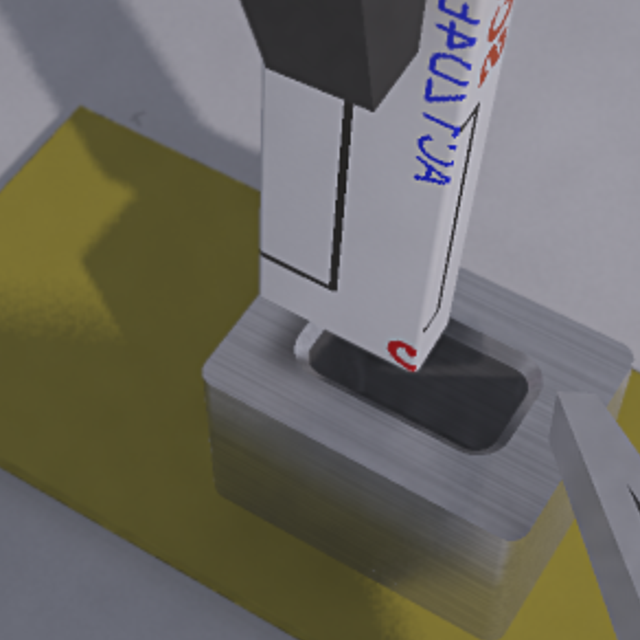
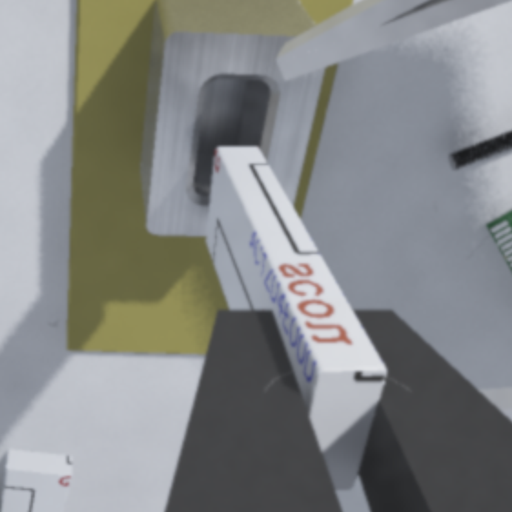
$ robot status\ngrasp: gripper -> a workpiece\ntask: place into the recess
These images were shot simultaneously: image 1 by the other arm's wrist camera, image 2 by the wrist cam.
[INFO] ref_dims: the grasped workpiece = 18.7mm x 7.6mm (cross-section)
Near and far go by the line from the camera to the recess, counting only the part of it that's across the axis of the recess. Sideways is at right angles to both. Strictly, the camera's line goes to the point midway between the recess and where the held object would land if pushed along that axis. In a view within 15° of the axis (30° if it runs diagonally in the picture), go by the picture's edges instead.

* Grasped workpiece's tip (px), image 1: (353, 307)
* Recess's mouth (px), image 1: (417, 364)
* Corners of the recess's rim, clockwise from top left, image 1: (354, 282), (538, 372), (486, 452), (298, 356)
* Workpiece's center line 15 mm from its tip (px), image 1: (362, 222)
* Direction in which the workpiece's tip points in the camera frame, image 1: [-0.01, 0.48, 0.88]
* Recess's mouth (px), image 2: (231, 144)
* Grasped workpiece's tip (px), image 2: (231, 196)
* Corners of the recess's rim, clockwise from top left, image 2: (207, 81), (274, 83), (252, 201), (191, 199)
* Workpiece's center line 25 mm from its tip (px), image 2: (261, 264)
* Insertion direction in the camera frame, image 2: [0.00, -0.64, 0.77]
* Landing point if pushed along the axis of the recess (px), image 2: (227, 183)
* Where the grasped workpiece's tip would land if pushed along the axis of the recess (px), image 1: (352, 336)

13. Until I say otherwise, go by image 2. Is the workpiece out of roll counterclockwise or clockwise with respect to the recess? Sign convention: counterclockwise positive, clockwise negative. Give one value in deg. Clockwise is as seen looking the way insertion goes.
2

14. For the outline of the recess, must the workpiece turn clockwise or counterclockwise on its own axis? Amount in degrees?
2° clockwise

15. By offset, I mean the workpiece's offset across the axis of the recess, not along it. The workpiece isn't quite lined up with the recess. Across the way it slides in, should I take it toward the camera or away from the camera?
toward

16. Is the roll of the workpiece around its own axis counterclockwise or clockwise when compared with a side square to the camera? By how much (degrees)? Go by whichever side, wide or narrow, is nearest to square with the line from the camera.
27° clockwise

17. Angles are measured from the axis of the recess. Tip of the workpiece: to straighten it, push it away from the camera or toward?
Toward

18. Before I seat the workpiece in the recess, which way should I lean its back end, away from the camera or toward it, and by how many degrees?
Away from the camera, by 3 degrees.
